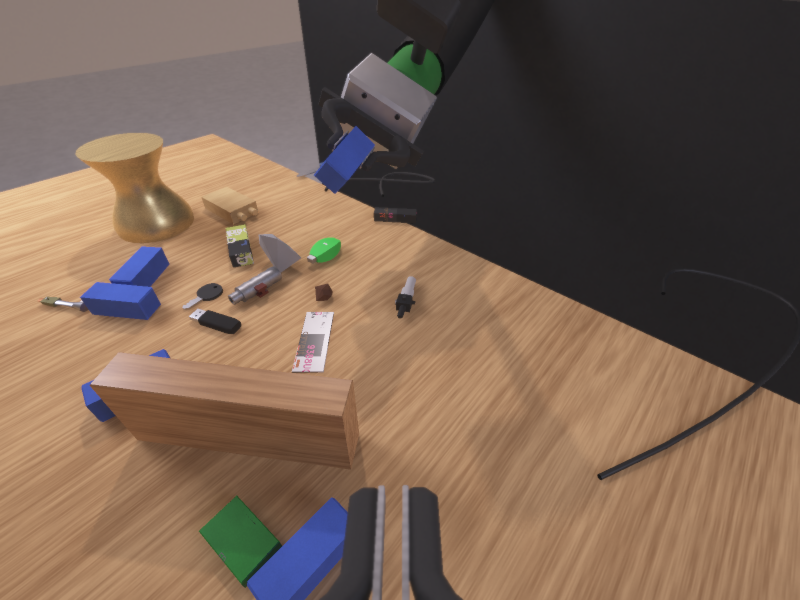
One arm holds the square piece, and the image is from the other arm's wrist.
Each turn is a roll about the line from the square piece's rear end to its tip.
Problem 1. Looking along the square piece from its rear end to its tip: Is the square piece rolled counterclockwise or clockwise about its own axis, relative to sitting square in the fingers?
counterclockwise
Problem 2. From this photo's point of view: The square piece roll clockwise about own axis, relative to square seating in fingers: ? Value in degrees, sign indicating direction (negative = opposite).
15
